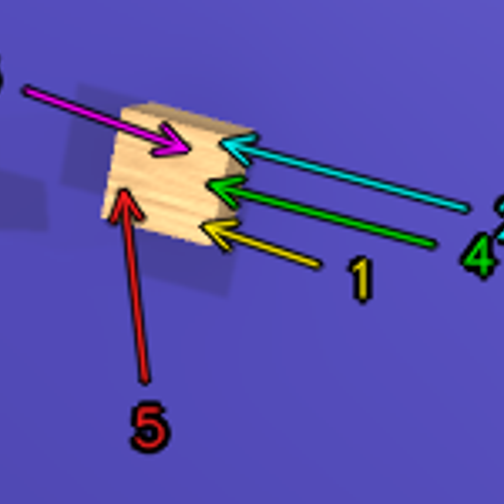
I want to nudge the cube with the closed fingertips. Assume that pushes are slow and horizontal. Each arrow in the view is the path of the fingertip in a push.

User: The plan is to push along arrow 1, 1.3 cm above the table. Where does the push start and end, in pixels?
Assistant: From (317, 264) to (206, 226)

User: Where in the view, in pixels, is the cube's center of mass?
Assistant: (180, 172)

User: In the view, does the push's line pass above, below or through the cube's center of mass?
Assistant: Below it

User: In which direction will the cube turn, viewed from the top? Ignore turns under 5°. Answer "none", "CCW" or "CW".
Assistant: CW
